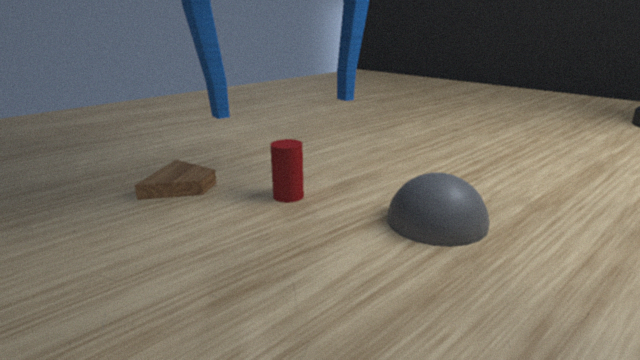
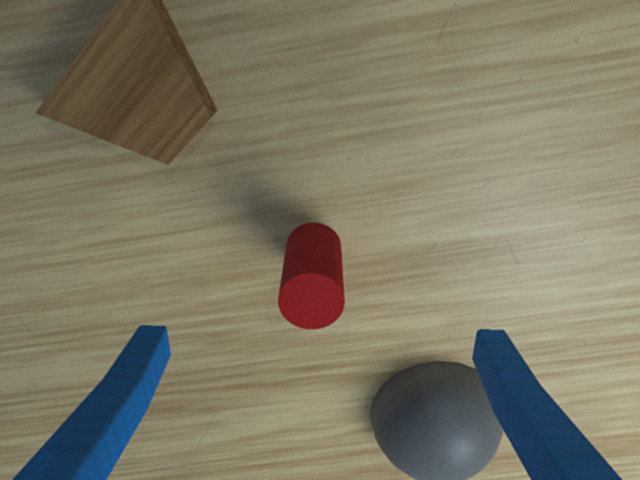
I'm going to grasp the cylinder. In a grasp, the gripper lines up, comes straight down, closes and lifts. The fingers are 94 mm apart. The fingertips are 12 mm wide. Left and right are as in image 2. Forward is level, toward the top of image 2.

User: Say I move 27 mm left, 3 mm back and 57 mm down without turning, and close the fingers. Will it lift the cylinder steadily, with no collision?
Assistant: Yes

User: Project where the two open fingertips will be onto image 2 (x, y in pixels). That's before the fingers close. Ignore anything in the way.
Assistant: (142, 260) and (369, 262)

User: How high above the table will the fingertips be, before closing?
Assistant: 12 mm
